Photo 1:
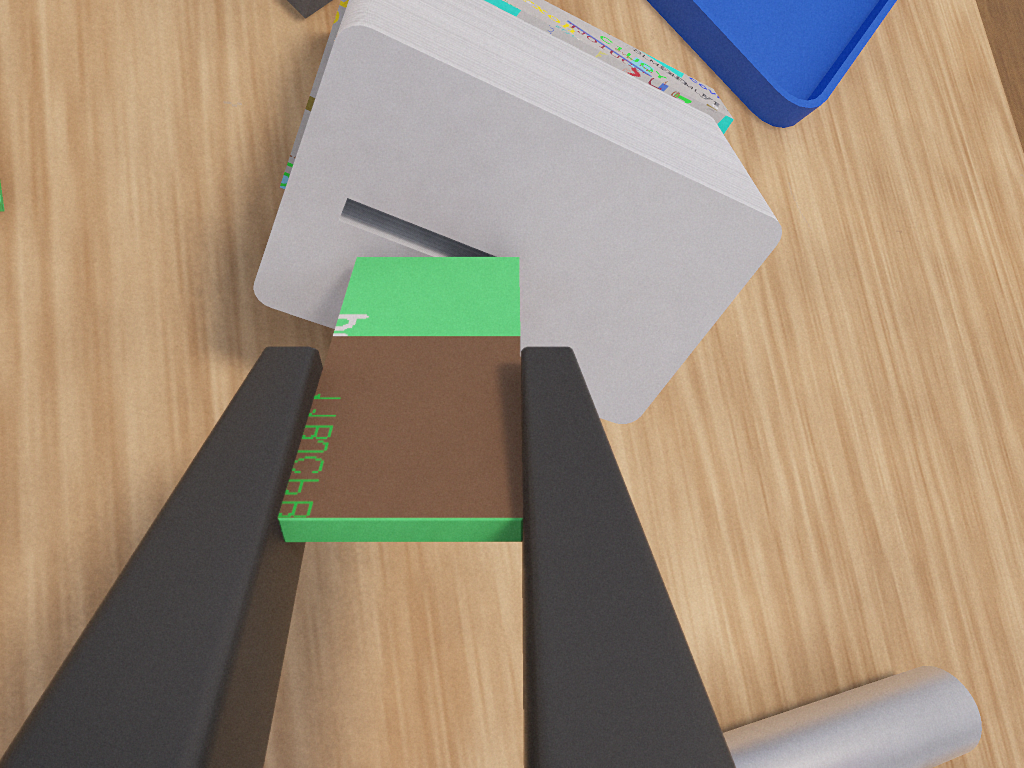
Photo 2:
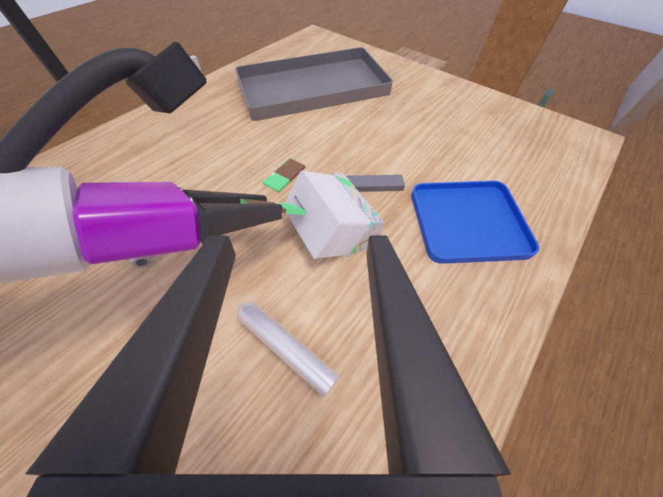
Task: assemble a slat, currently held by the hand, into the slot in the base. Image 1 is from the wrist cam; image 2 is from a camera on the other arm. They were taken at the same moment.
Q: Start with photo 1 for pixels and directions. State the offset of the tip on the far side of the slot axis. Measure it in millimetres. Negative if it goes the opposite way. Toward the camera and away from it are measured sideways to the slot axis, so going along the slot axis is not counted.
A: 3.7
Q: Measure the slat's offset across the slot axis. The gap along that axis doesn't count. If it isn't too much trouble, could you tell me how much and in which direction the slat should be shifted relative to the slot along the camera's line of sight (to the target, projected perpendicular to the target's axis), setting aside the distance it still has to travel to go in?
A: 3.7 mm toward the camera
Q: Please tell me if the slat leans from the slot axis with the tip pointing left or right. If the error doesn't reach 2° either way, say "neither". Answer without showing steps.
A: Right
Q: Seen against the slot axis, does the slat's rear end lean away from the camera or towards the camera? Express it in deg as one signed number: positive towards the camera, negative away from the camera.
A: 1
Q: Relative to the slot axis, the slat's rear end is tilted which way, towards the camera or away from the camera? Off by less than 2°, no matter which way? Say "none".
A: none
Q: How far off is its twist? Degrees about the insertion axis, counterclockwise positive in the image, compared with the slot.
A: +26
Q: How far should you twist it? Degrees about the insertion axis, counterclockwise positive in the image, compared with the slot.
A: -26
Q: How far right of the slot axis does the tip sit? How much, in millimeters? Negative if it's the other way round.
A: 3.0
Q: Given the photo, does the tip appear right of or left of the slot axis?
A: Right
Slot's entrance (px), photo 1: (422, 239)
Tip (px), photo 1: (438, 266)
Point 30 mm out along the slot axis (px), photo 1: (415, 351)
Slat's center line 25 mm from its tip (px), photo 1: (426, 356)
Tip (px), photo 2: (299, 209)
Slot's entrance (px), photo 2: (300, 204)
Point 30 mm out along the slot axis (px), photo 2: (274, 203)
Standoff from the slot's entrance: 2.1 mm
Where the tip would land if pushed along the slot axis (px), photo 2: (300, 209)
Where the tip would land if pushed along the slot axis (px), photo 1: (439, 260)
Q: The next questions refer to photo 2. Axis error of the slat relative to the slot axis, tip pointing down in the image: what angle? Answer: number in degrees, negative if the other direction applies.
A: 2
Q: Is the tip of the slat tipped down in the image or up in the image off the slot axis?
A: Down
